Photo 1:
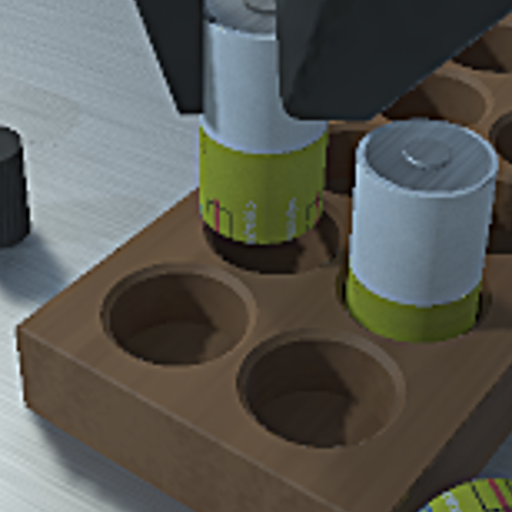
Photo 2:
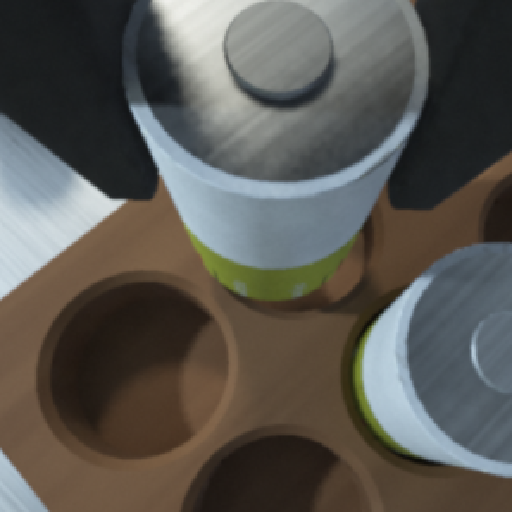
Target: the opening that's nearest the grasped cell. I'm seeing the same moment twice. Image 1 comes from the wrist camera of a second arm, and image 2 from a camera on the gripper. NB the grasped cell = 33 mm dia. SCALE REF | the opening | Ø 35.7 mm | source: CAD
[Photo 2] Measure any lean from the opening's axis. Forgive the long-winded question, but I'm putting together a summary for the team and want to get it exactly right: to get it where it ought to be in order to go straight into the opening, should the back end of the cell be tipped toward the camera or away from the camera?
Away

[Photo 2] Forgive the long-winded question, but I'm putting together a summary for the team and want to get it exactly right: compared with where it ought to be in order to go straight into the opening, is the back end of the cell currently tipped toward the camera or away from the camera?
Toward

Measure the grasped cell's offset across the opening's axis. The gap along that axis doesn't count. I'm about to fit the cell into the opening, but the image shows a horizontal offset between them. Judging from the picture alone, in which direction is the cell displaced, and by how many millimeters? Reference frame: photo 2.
Left, 5 mm.

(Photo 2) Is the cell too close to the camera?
Yes.

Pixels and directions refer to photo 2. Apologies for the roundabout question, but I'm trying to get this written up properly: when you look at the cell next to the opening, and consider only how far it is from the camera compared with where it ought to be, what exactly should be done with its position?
Move it farther from the camera

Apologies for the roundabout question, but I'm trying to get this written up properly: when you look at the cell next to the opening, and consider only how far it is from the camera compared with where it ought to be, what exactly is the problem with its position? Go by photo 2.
It's too close to the camera
